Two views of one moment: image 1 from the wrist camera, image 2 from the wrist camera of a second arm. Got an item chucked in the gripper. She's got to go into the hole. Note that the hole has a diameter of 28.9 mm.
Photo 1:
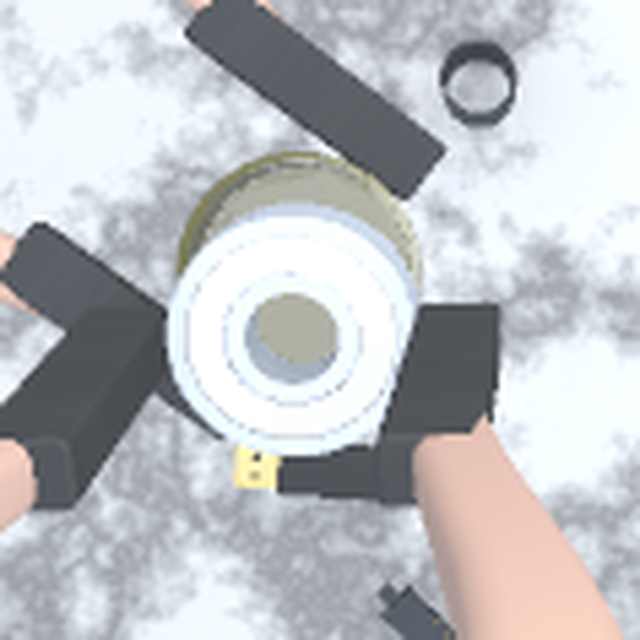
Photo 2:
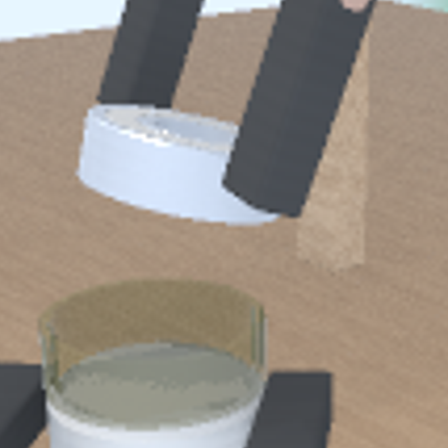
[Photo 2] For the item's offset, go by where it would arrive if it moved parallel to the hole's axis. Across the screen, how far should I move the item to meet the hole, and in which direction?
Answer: 5 mm to the left

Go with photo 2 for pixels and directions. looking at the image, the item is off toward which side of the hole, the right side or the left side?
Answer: the right side

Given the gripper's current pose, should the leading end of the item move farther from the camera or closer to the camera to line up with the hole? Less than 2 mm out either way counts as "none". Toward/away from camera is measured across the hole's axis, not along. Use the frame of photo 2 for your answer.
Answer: Closer

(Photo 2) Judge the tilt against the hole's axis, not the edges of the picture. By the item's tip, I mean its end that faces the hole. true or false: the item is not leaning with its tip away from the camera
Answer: true

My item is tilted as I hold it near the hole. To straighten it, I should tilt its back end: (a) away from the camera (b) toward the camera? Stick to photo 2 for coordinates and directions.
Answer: b

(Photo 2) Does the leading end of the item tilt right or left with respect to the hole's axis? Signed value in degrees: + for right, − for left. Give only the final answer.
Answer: -12
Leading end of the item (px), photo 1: (302, 320)
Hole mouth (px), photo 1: (299, 271)
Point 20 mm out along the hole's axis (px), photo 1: (282, 269)
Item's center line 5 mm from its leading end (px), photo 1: (296, 330)
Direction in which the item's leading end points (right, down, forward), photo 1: [-0.07, -0.21, 0.98]
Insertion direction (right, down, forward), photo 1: [-0.11, 0.01, 0.99]
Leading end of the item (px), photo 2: (181, 192)
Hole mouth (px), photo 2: (154, 316)
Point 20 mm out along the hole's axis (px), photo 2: (147, 181)
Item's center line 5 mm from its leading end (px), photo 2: (187, 158)
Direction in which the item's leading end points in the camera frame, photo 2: [-0.23, 0.93, 0.28]
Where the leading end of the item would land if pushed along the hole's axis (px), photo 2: (185, 304)
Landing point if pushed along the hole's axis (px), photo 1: (315, 317)

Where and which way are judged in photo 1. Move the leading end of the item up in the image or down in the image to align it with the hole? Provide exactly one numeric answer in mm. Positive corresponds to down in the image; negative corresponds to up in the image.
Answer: -6

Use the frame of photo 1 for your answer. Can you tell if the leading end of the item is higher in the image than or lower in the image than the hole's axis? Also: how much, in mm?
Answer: 6 mm lower
